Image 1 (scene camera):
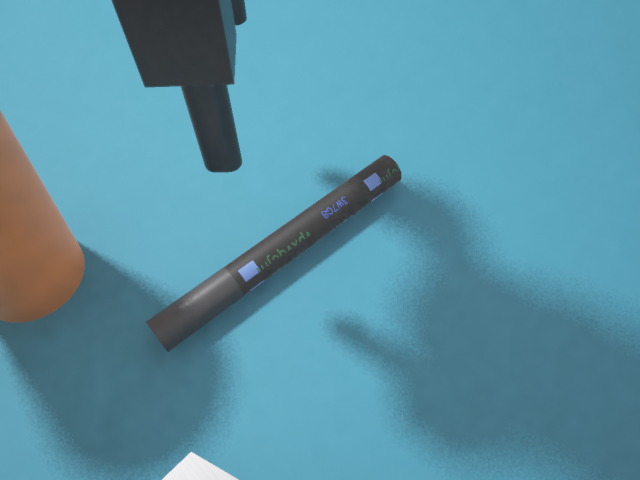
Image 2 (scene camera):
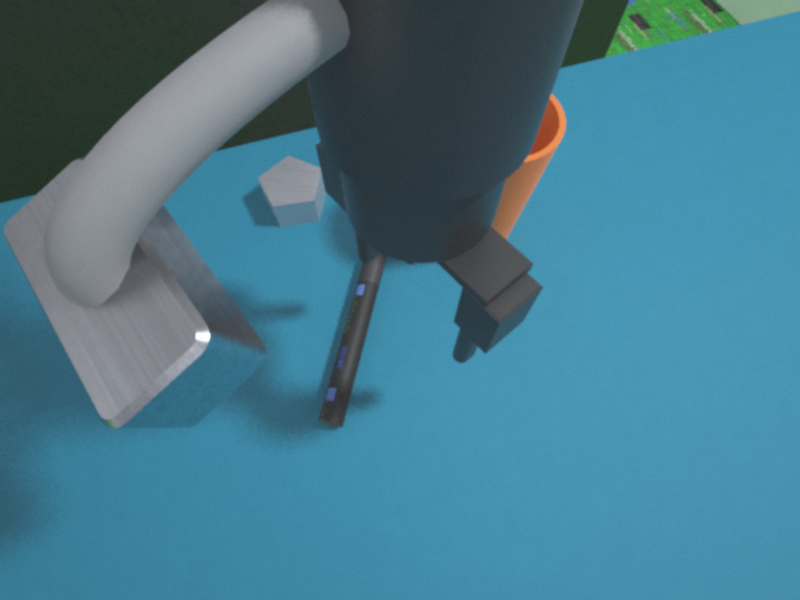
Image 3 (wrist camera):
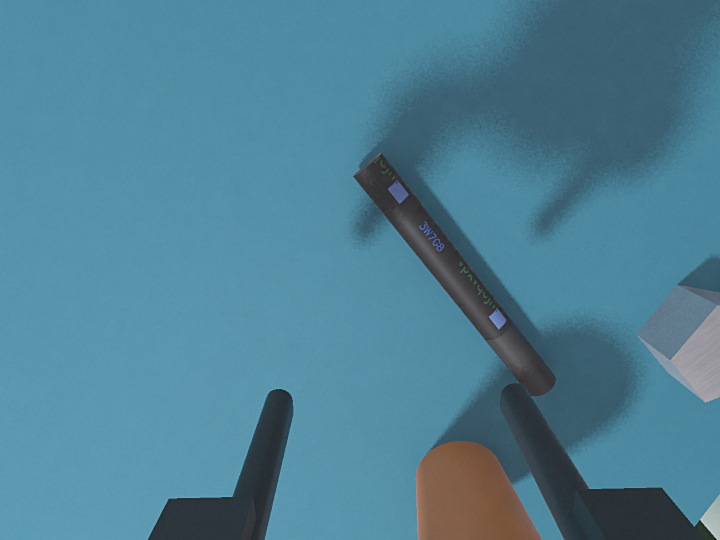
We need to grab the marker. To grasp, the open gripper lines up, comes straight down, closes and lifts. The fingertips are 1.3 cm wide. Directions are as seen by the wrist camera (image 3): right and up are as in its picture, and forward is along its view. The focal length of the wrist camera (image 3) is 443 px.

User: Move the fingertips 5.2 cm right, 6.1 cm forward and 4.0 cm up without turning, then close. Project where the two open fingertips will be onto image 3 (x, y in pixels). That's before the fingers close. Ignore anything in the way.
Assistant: [420, 281] and [566, 277]

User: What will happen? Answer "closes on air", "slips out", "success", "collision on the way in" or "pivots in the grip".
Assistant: success
